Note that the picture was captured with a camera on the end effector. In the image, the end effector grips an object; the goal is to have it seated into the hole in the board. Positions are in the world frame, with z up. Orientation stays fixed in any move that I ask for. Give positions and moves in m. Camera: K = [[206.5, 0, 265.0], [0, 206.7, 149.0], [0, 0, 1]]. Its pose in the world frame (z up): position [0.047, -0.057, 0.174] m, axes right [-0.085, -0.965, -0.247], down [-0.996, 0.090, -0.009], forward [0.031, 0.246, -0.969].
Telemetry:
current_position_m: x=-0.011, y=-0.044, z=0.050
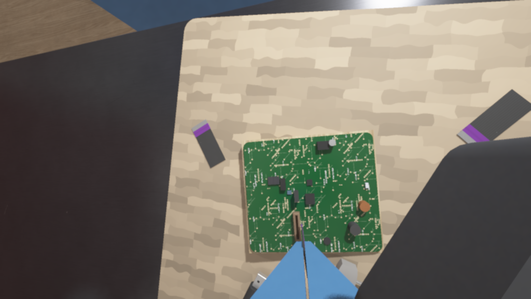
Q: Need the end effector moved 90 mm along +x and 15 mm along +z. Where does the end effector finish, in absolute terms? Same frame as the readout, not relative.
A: x=0.079, y=-0.044, z=0.065
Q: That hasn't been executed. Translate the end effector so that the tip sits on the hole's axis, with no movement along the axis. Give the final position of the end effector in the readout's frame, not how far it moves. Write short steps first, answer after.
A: Now at x=-0.011, y=-0.044, z=0.050
Move by x=0.004, y=0.004, z=0.000
x: -0.011 + 0.004 = -0.007
y: -0.044 + 0.004 = -0.040
z: 0.050 + 0.000 = 0.050
So: x=-0.007, y=-0.040, z=0.050
